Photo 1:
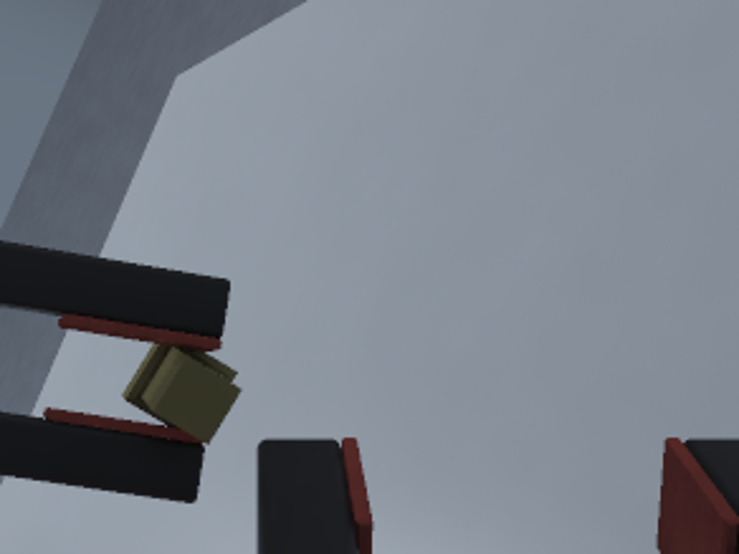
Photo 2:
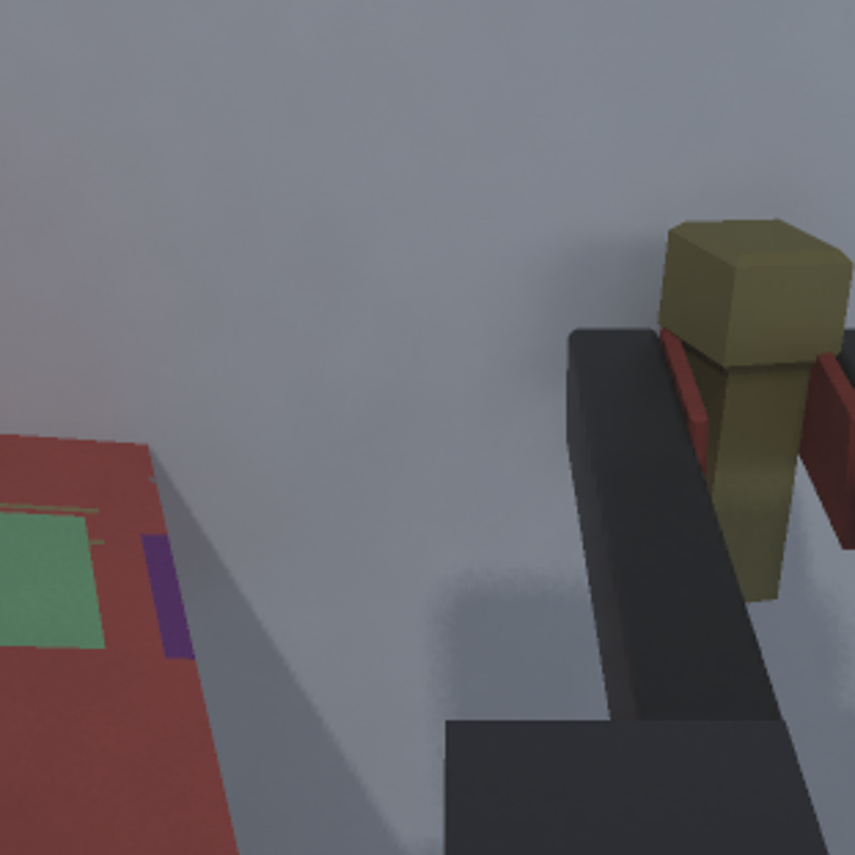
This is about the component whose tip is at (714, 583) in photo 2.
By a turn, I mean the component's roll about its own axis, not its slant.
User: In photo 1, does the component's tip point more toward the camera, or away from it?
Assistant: toward

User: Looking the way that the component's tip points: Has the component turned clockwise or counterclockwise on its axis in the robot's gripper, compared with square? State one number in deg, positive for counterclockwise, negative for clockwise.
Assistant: 22

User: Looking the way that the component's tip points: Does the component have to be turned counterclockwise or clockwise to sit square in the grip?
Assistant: clockwise

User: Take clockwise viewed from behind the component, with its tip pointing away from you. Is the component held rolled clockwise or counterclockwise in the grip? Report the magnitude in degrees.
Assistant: counterclockwise, 22 deg

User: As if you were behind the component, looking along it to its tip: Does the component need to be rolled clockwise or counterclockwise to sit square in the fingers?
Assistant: clockwise
